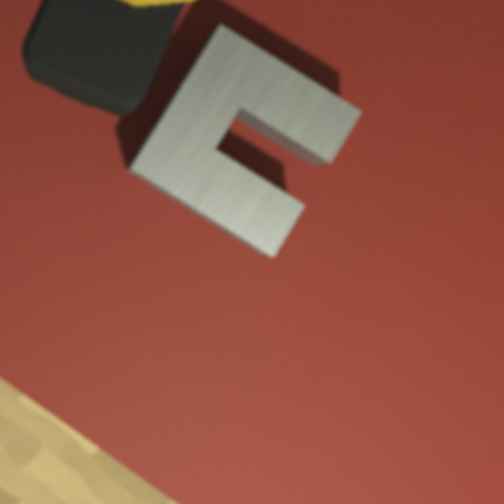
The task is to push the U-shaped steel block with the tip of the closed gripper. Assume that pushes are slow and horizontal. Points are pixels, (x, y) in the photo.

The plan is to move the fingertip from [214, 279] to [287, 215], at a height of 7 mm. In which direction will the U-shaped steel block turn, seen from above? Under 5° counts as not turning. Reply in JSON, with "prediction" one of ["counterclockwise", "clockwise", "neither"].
{"prediction": "counterclockwise"}
